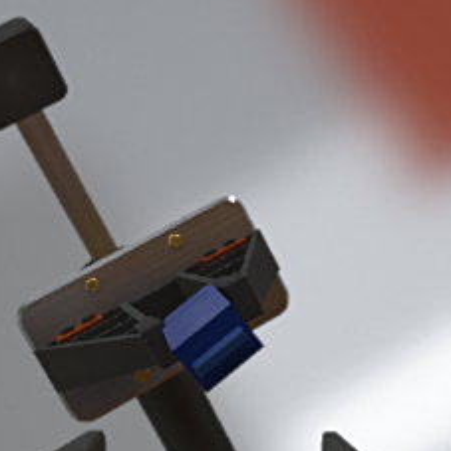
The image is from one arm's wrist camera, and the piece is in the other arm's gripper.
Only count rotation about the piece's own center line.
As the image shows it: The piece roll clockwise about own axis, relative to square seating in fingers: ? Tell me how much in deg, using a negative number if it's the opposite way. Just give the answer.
-11

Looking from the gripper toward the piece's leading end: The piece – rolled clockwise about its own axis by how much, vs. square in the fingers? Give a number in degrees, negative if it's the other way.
11

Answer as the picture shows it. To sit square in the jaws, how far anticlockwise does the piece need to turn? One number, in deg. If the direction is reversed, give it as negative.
-11

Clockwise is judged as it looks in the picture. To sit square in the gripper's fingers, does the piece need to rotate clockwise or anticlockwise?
Clockwise
